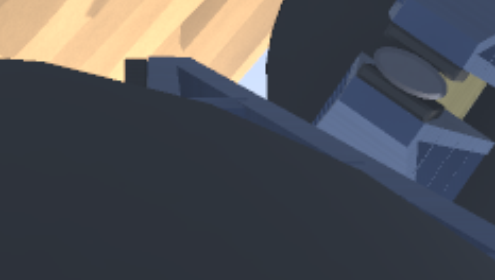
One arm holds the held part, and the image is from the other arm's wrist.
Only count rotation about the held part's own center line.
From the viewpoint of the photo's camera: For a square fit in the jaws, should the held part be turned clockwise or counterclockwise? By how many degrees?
4 deg clockwise
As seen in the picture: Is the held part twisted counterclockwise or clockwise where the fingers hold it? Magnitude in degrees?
4 deg counterclockwise
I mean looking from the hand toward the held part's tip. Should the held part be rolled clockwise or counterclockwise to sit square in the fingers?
Counterclockwise
